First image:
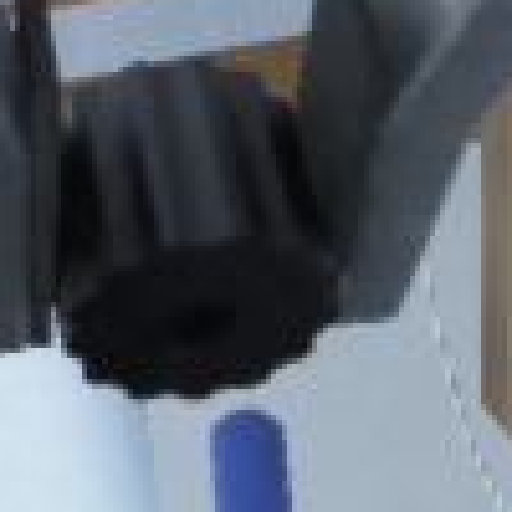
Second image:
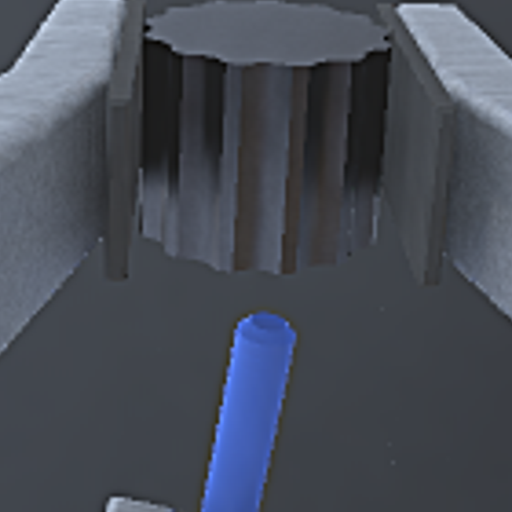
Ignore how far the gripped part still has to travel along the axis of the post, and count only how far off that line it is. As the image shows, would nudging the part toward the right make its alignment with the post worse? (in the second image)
No
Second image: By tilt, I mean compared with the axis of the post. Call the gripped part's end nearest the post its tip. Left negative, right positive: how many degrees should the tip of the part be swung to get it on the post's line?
-6°
